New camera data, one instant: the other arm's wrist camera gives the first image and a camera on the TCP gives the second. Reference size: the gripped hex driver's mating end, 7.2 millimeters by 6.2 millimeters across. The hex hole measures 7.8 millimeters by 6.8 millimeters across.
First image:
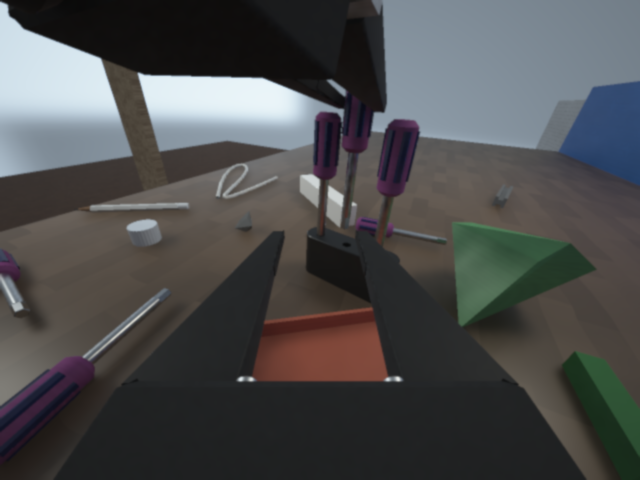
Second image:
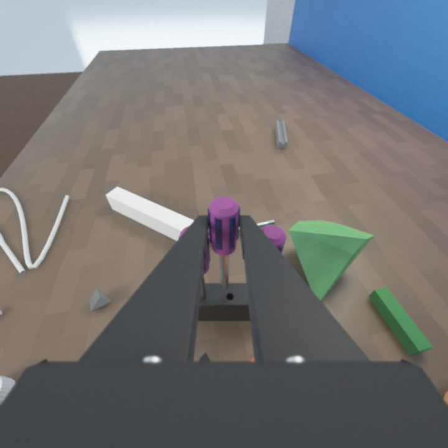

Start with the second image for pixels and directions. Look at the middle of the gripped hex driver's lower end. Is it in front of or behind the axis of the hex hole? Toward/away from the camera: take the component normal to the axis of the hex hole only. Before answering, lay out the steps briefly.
The second image: lower end at (224, 287), hex hole at (230, 296)
The first image: lower end at (344, 227), hex hole at (346, 244)
Let g be the gap along the axis, d the offset away from the second image's camera, and s the offset to the right in the second image
s ≈ -5.4 mm
In the second image it looks 7.7 mm out along the axis: 0.42 g + 0.91 d + 0.03 s = 7.7
In the first image it looks 13.2 mm out along the axis: 0.86 g + 0.46 d - 0.24 s = 13.2
Solving: g = 12.2 mm, d = 3.0 mm
Final answer: Behind

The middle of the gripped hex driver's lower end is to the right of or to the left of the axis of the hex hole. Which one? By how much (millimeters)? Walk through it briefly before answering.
Lower end at (224, 287), hex hole at (230, 296)
Gap along the axis ≈ 12.5 mm
Pushed straight in, it lands at (224, 293)
Its miss has a component of 5.9 px to the left
Scale that way ≈ 1.09 px/mm
Offset = 5.9 / 1.09 = 5.4 mm
Final answer: 5.4 mm left

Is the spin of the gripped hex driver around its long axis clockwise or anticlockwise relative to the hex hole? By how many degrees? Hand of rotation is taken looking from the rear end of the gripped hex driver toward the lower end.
Can't tell exactly from this view: probably between 7 degrees clockwise and 25 degrees anticlockwise. I'd look again from closer, or from another side.

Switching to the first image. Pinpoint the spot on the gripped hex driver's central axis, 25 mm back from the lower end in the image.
(348, 197)

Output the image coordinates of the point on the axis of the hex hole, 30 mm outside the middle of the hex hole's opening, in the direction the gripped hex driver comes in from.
(351, 210)

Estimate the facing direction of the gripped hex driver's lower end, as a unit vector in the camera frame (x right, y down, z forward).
[-0.06, 0.86, 0.50]

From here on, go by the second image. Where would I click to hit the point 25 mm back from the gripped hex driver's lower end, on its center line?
(224, 272)

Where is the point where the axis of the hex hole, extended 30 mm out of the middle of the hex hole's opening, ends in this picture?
(230, 280)

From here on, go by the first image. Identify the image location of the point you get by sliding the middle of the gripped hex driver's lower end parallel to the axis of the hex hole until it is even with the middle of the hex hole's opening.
(342, 241)
